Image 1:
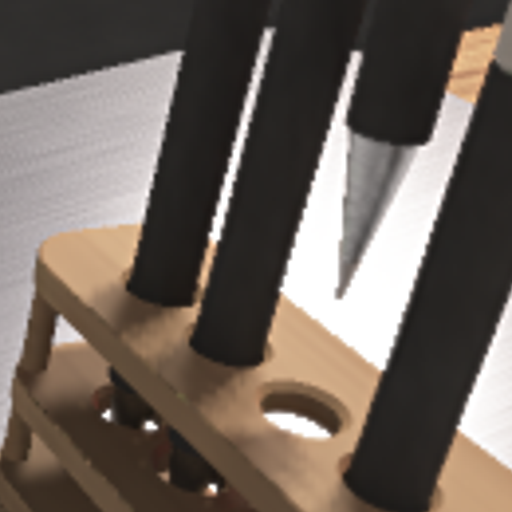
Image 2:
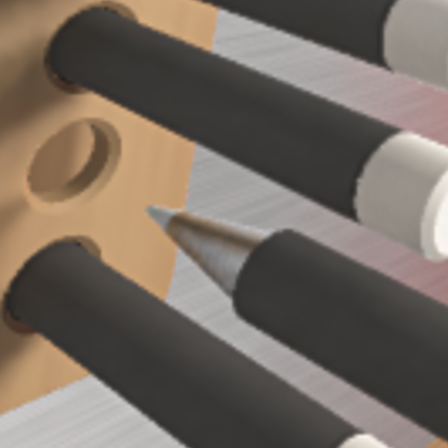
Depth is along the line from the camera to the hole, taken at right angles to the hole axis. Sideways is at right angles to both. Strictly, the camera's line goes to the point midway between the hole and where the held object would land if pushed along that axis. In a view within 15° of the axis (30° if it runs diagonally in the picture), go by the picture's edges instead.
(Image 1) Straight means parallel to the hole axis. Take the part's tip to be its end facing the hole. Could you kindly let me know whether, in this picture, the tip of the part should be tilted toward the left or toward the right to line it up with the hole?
The tip should be tilted toward the left.
